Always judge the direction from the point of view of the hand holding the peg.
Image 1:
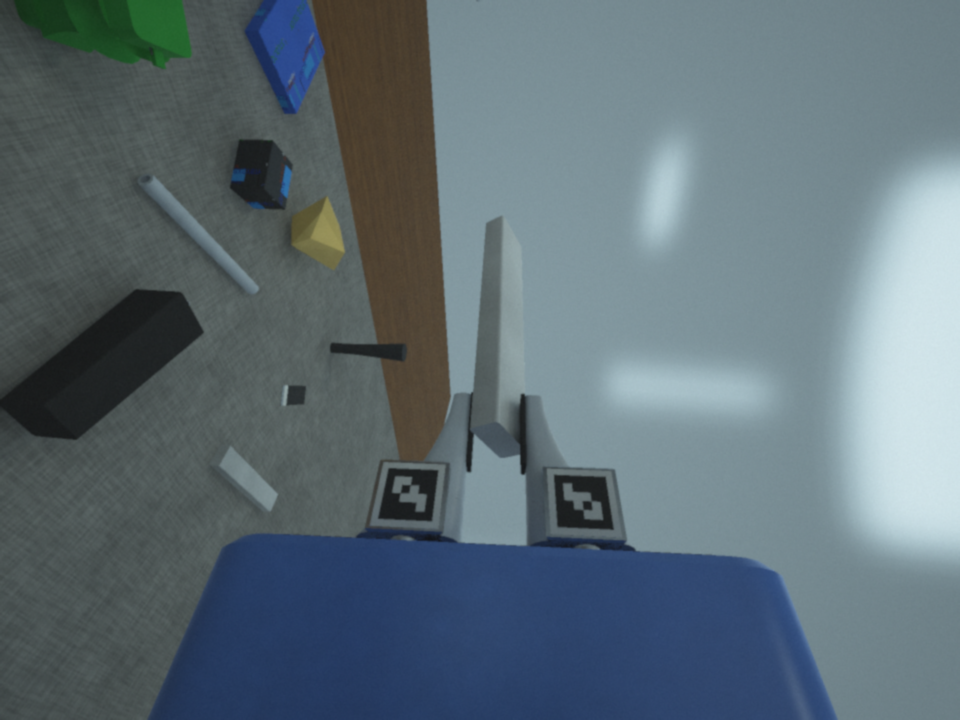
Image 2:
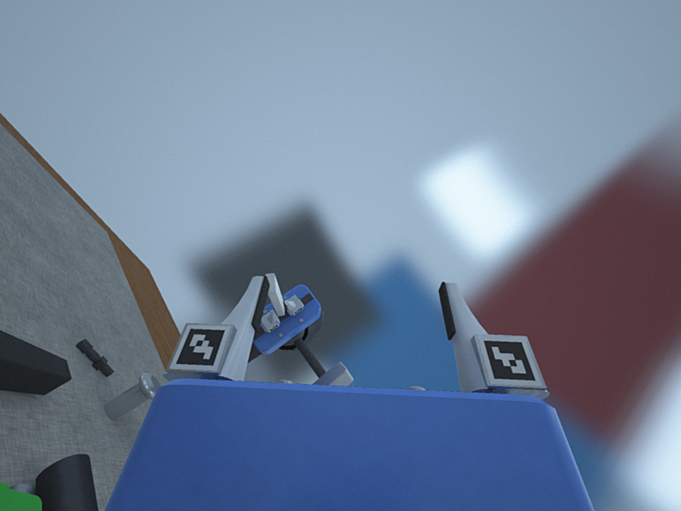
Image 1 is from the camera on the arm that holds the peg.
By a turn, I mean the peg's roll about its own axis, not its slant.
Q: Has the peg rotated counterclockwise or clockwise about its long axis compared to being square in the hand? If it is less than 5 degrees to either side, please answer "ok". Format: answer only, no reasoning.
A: Counterclockwise
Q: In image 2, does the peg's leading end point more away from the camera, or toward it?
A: Toward
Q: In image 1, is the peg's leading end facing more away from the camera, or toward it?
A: Away
